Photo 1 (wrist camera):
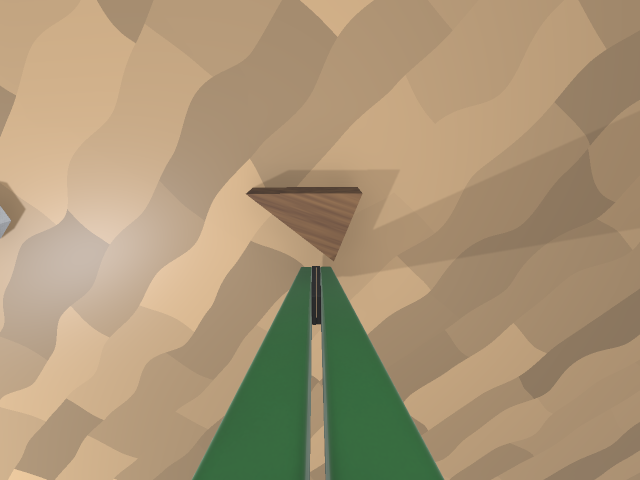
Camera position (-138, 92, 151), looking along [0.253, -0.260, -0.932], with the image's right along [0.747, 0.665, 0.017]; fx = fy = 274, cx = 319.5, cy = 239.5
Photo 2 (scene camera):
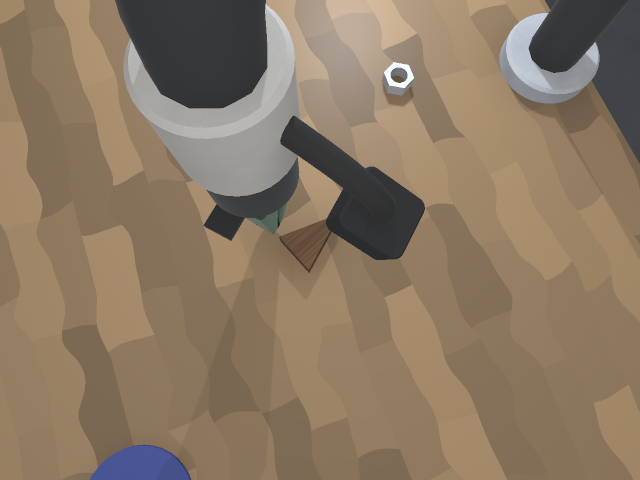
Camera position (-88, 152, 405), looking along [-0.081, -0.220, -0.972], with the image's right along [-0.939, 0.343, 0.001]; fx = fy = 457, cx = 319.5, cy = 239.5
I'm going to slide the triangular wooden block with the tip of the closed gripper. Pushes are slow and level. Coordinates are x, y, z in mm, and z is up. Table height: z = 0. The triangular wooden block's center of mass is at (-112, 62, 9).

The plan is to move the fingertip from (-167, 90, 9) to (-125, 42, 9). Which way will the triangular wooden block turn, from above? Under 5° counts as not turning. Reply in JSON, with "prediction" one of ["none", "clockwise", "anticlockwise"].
{"prediction": "anticlockwise"}
